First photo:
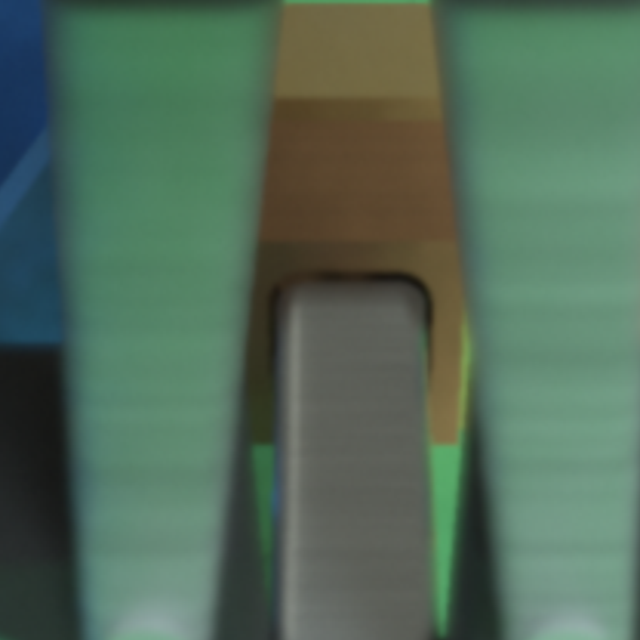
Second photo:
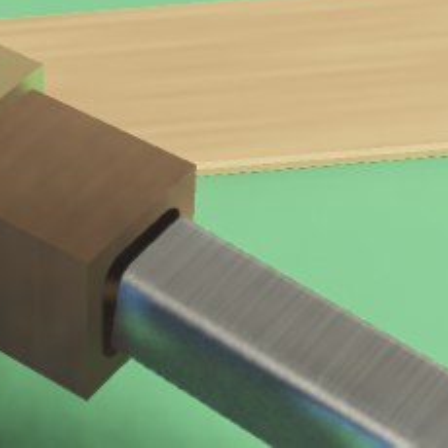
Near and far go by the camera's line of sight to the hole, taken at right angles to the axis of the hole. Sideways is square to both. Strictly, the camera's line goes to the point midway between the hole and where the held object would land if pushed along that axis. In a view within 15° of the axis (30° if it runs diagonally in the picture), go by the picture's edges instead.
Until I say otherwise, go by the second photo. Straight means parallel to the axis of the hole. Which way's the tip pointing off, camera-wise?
Toward the camera.
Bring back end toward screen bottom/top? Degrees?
Toward screen top, 4°
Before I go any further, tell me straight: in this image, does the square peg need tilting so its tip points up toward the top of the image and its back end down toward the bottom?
No
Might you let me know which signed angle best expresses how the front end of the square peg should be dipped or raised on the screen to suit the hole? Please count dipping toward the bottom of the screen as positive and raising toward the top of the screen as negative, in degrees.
+4°
